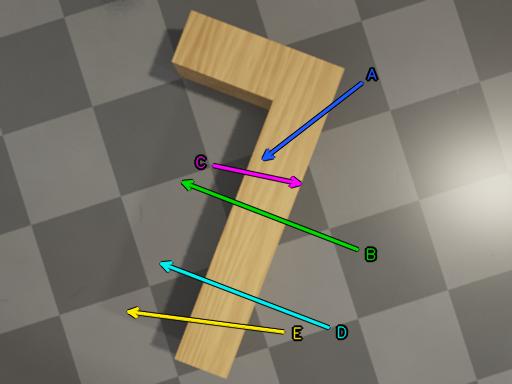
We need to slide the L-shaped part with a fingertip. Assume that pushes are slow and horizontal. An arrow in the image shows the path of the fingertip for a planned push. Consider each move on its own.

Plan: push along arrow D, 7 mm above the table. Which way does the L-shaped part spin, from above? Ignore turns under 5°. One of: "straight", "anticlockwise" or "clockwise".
clockwise

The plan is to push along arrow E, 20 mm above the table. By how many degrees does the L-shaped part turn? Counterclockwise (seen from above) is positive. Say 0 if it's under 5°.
-32

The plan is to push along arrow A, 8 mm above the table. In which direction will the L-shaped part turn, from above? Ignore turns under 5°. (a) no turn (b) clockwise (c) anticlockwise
c
